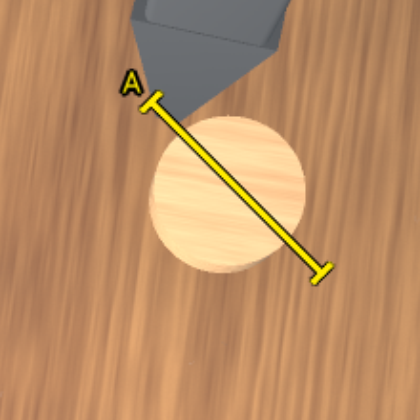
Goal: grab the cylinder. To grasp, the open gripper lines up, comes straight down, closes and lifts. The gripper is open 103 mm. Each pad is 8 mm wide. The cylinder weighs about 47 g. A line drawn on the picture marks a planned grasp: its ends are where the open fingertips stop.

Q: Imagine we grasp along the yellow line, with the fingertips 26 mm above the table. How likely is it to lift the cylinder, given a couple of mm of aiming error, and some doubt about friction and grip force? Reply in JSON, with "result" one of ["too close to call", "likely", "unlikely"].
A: {"result": "unlikely"}
